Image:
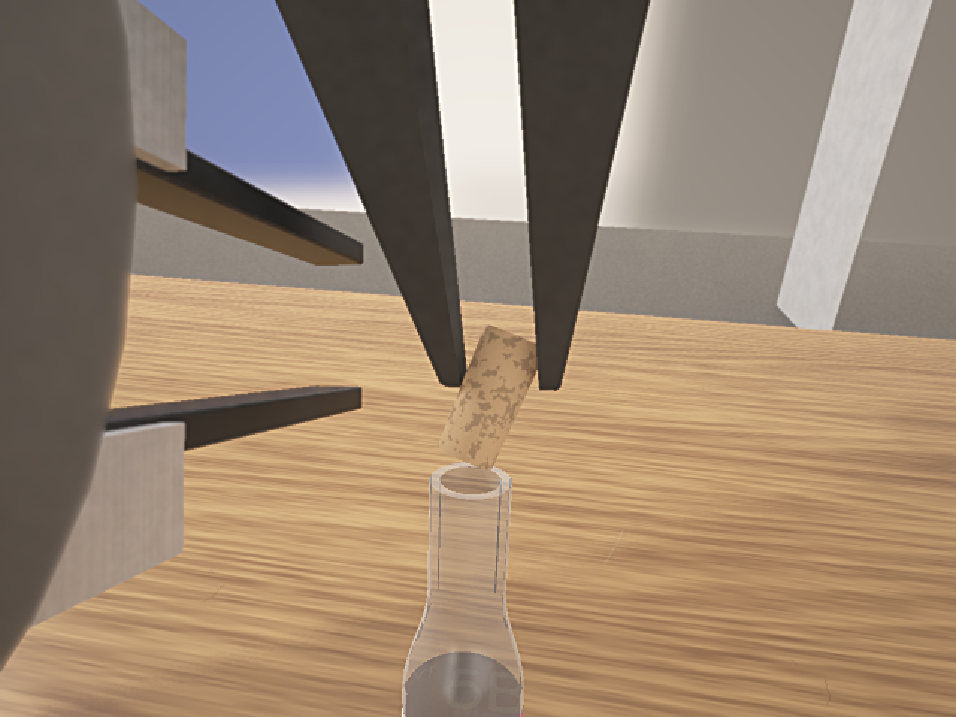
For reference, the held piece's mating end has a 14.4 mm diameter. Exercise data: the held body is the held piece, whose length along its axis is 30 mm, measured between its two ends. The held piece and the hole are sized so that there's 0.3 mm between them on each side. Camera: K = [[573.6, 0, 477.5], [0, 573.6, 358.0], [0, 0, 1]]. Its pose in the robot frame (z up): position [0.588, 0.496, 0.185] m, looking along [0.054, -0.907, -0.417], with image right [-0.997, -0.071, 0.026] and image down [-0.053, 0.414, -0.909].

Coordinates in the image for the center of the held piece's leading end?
(465, 456)
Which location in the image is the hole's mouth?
(471, 479)
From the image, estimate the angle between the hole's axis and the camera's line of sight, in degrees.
64
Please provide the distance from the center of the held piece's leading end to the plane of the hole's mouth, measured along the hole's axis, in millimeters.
8.4
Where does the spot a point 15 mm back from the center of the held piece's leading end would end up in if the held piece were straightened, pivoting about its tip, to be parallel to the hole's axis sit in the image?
(467, 393)
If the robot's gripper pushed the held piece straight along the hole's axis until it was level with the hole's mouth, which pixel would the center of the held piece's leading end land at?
(463, 490)
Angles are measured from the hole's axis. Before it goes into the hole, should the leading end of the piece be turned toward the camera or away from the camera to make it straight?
away
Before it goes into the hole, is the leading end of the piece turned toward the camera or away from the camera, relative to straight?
toward
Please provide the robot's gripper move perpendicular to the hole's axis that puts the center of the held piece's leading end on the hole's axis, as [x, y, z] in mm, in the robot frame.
[-1.2, -5.7, -1.0]
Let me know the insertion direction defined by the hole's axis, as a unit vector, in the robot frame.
[0.00, 0.18, -0.98]
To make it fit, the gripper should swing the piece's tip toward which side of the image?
Right
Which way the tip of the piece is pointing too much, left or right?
It points too much to the left.
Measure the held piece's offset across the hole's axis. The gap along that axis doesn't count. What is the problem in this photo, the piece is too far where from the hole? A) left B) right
A
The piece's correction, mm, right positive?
1.6 mm
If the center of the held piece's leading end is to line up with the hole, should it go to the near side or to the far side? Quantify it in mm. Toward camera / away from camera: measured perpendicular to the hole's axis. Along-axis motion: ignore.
5.7 mm to the far side
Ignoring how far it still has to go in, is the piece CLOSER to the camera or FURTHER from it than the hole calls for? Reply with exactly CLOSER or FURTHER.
CLOSER
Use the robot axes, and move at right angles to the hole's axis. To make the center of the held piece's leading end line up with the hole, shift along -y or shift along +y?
-y
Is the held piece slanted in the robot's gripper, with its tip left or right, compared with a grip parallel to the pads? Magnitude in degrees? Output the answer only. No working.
21 degrees left
